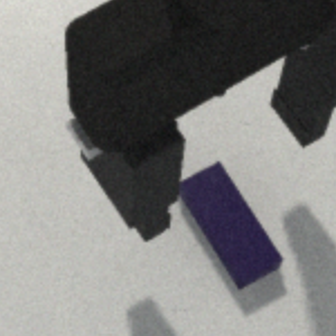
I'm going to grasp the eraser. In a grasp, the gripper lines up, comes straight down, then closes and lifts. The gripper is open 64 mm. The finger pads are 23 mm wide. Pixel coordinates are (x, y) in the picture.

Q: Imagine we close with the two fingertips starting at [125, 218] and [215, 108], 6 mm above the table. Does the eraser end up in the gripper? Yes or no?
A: No
